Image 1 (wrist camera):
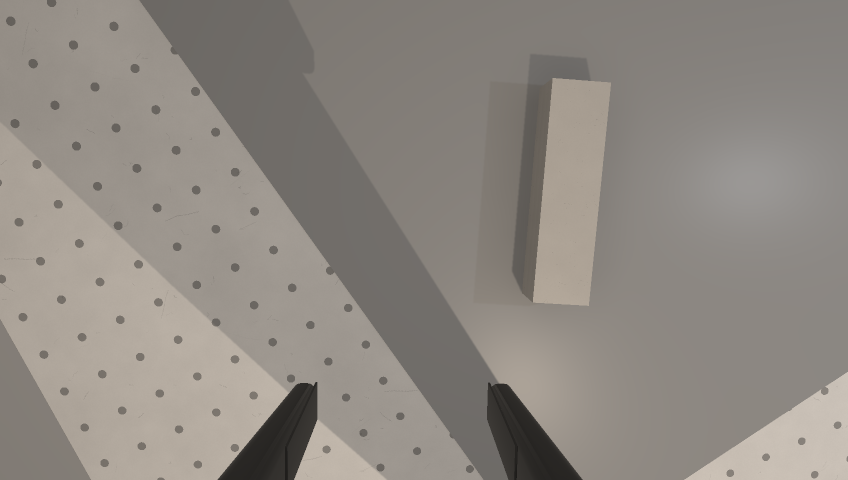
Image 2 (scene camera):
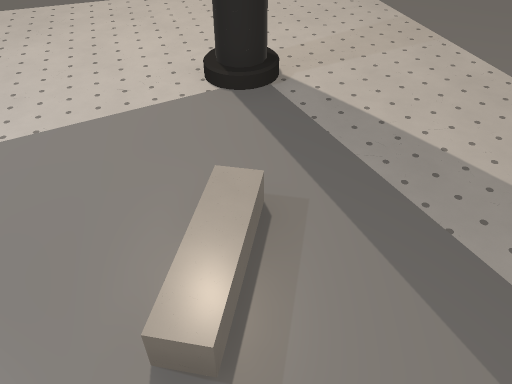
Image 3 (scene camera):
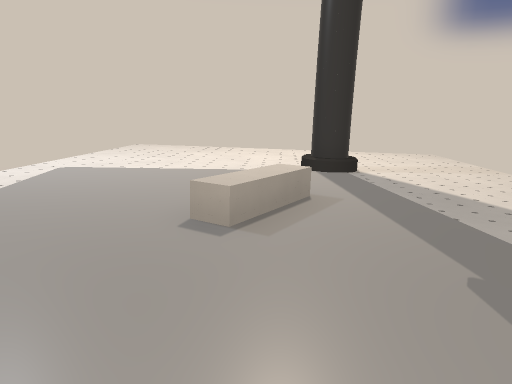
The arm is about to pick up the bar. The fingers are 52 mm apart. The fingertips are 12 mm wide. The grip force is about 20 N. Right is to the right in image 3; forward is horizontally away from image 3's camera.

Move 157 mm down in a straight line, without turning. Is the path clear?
Yes.
